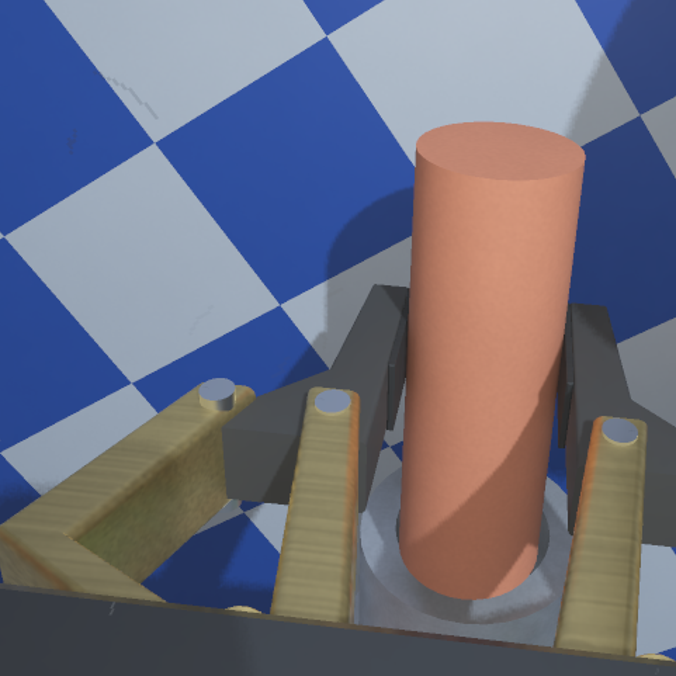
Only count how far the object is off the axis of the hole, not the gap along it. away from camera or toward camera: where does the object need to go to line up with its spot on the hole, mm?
away from camera, 8 mm
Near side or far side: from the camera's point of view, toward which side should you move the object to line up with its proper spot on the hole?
Far side
